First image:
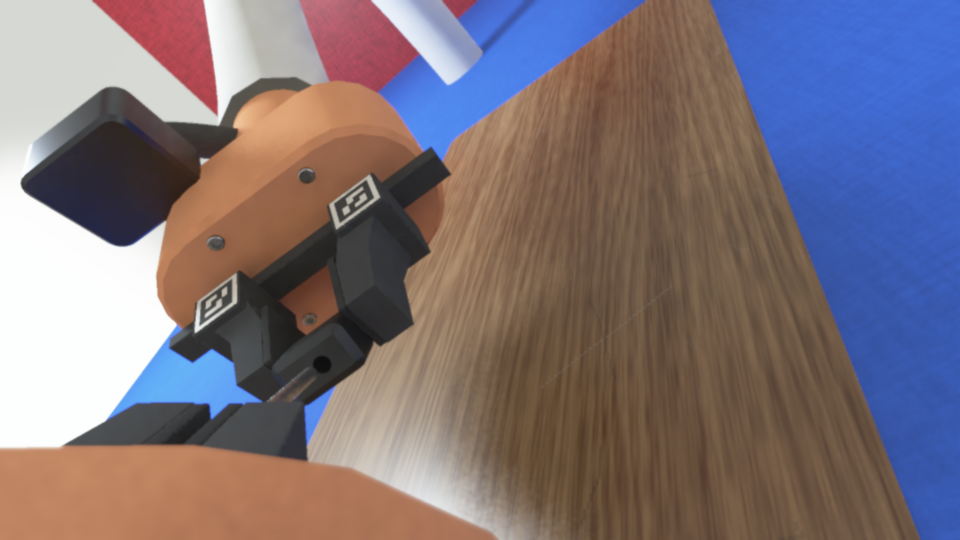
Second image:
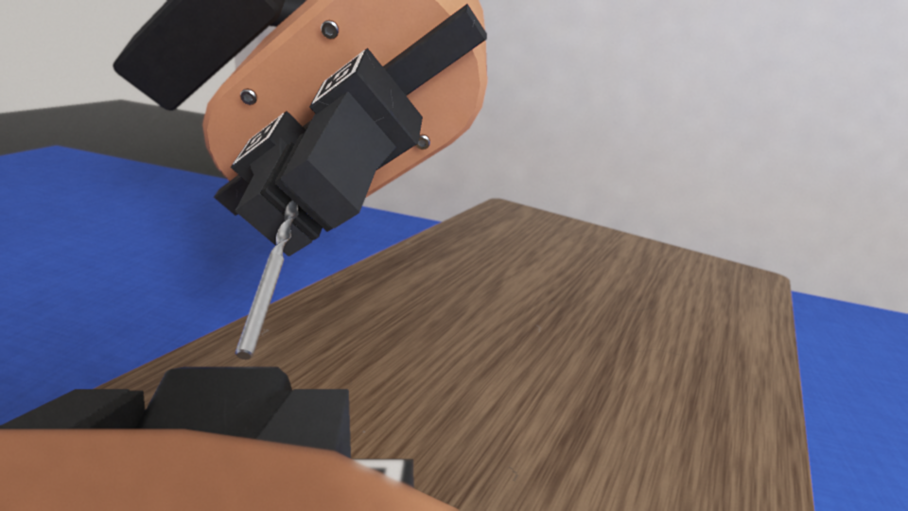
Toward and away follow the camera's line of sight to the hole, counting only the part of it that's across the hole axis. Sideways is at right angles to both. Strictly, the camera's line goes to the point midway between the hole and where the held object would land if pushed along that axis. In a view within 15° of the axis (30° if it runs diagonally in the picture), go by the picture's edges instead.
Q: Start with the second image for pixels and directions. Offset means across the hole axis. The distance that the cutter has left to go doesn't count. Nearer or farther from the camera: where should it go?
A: farther
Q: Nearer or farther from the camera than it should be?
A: nearer
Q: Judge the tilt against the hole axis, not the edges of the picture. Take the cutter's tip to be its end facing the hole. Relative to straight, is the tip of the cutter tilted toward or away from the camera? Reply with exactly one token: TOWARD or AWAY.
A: AWAY
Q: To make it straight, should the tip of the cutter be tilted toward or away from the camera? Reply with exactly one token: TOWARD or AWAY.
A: TOWARD
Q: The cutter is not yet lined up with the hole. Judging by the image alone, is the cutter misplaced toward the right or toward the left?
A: Toward the right
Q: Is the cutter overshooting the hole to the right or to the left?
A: right
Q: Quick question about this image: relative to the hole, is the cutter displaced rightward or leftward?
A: It's displaced rightward.
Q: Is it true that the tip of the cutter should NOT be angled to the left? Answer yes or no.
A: no
